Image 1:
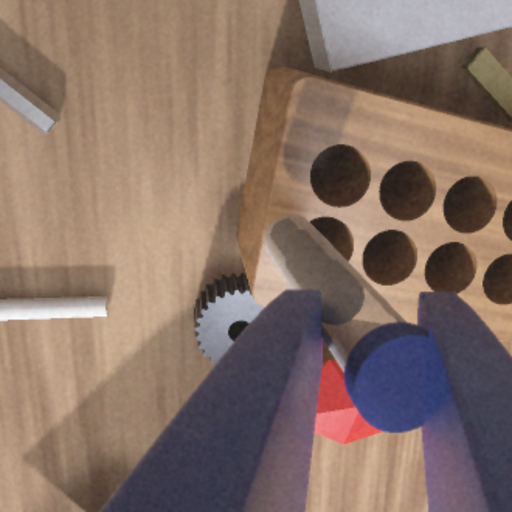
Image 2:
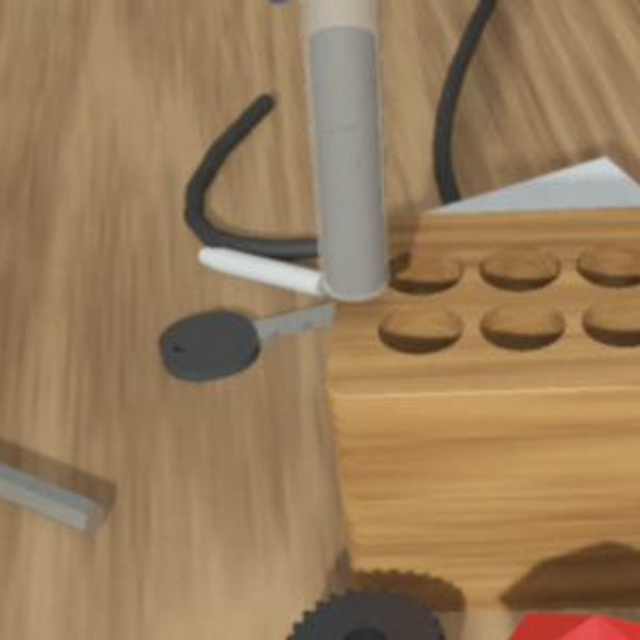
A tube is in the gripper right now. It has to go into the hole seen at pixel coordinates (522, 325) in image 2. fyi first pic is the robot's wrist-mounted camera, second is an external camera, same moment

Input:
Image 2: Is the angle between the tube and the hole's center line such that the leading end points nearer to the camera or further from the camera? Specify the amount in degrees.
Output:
1.6° nearer
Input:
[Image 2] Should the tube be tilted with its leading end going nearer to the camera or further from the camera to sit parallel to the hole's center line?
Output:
Further
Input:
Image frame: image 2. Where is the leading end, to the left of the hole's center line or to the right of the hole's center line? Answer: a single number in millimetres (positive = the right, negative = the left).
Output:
-34.0
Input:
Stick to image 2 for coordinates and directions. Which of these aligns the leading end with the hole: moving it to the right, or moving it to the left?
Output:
Right
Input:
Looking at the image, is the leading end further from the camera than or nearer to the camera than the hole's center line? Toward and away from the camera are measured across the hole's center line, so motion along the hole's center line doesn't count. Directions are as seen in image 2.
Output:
Further
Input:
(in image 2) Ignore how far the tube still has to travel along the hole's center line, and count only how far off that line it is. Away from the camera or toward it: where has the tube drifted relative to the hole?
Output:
Away from it
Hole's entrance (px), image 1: (390, 258)
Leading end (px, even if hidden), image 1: (289, 237)
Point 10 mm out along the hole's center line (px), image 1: (399, 268)
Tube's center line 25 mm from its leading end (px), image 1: (308, 262)
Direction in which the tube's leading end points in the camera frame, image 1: [-0.32, -0.38, 0.87]
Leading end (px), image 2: (355, 285)
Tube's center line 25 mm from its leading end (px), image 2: (349, 174)
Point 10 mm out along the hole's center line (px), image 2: (521, 285)
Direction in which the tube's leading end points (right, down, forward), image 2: [0.00, 0.75, 0.67]
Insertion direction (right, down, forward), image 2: [0.04, 0.72, 0.69]
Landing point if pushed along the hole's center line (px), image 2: (359, 322)
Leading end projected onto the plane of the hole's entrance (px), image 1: (284, 228)
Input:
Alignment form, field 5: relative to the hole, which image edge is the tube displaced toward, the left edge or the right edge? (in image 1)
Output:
Left edge
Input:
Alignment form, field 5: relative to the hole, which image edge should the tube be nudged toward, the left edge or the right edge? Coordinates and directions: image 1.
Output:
Right edge
